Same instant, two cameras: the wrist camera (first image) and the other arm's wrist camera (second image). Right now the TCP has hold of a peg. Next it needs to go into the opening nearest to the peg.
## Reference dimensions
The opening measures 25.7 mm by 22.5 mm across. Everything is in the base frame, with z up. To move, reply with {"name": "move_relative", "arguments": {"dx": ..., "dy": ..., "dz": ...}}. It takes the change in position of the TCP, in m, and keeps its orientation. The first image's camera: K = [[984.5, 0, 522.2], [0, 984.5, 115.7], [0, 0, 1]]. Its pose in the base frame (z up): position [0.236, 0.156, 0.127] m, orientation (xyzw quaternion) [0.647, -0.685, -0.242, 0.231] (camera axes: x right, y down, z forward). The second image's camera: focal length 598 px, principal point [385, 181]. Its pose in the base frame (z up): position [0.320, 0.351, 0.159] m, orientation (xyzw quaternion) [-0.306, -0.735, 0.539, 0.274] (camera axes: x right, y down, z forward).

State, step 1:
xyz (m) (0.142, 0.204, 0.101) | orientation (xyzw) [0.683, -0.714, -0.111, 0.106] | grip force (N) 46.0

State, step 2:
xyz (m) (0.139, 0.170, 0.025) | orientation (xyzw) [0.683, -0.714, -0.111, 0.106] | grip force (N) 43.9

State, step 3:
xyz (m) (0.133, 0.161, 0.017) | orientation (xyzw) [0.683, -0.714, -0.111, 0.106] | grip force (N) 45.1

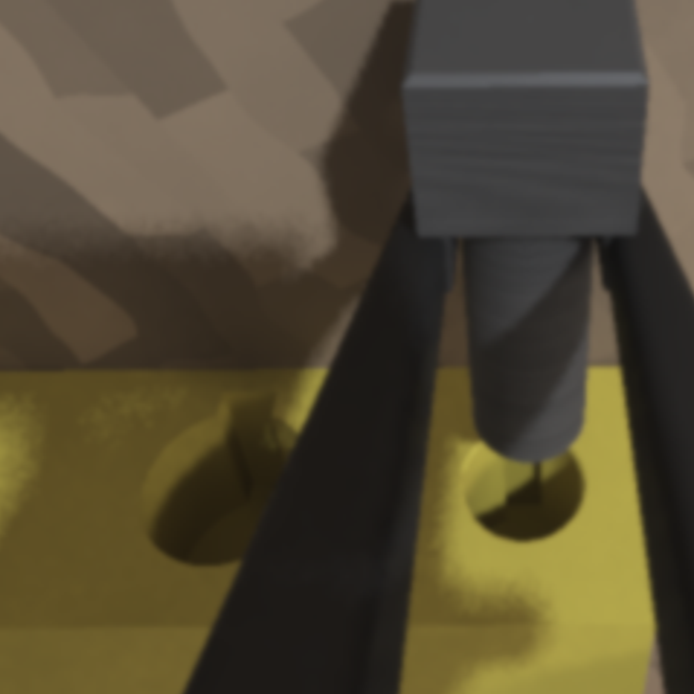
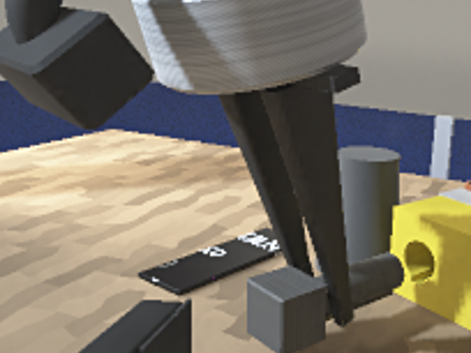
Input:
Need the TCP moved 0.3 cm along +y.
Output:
{"name": "move_relative", "arguments": {"dx": 0.000, "dy": 0.003, "dz": 0.000}}

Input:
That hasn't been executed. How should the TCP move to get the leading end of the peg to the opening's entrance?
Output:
{"name": "move_relative", "arguments": {"dx": -0.020, "dy": 0.002, "dz": 0.001}}
